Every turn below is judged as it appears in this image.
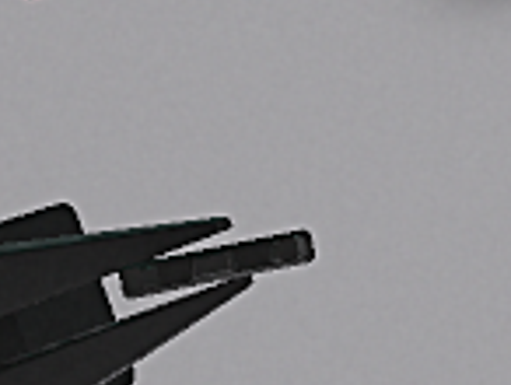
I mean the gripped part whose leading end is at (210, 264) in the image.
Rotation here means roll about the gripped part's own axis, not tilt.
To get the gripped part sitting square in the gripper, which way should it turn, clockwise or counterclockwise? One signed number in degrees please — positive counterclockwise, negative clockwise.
10
